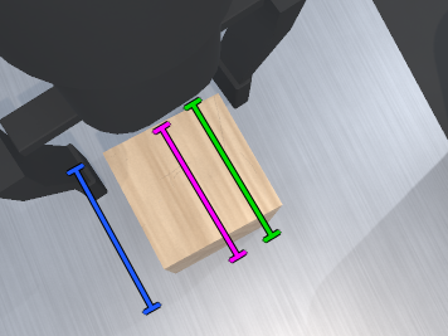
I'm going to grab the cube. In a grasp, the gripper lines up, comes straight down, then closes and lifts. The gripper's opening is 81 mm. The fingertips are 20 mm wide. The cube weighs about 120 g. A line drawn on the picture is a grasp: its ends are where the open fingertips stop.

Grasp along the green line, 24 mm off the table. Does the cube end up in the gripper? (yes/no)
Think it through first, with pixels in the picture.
Open fingertips: (192, 104) and (271, 236)
Way in: clear.
The fingers overlap it by 34 mm from their tips.
Width at the pads: 57 mm
Once gripped, the pads press on it head-on.
Weight: about 120 g
Center of mass: (194, 192), 25 mm horizontally from the middle of where it's gripped
The pads can hold that.
Answer: yes
